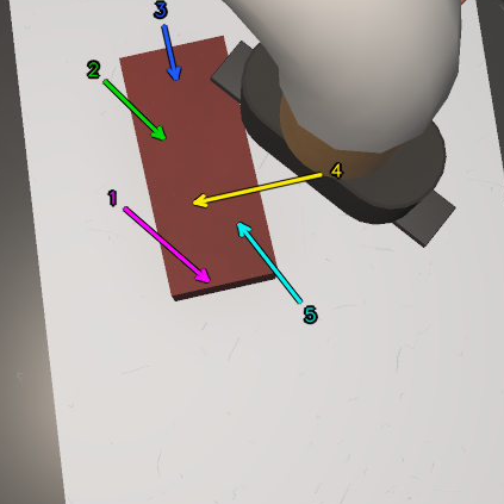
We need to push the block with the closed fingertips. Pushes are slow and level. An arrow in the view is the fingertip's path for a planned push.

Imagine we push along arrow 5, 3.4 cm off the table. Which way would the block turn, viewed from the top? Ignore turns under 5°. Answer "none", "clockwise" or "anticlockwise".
none
